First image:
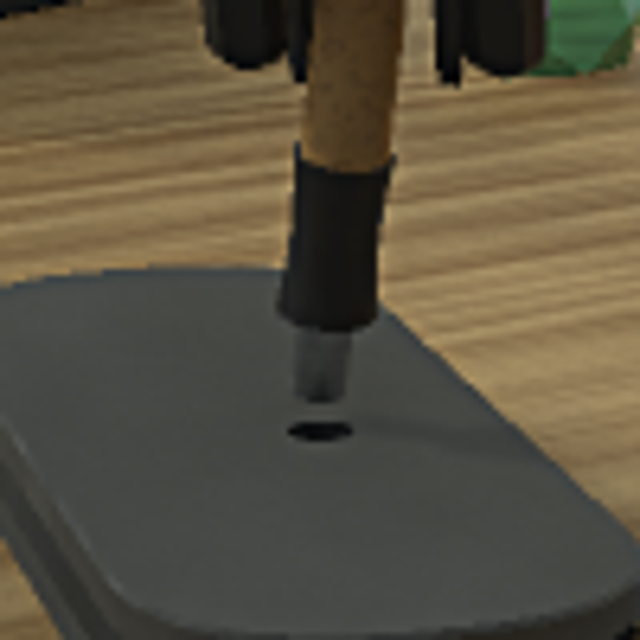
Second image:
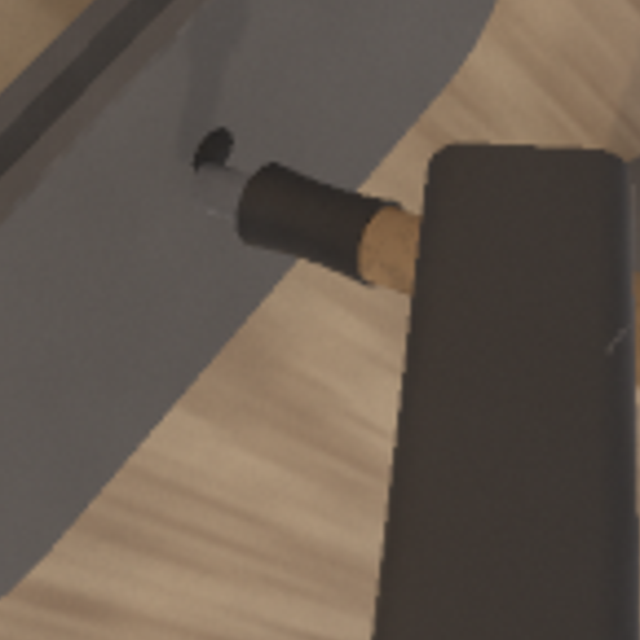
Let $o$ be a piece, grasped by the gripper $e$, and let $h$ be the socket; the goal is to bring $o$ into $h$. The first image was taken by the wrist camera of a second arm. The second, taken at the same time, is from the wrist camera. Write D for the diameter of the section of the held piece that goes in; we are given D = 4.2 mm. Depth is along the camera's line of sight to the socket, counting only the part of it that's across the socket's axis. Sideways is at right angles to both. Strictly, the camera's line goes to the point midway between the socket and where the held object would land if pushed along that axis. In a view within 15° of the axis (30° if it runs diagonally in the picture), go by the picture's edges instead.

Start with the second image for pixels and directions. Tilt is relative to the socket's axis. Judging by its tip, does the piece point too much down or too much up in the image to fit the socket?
down

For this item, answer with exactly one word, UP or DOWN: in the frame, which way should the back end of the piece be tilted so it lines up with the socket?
DOWN

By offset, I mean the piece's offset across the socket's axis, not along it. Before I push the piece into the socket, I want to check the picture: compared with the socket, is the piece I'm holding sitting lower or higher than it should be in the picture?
lower

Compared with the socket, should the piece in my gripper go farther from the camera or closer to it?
It should go farther from the camera.
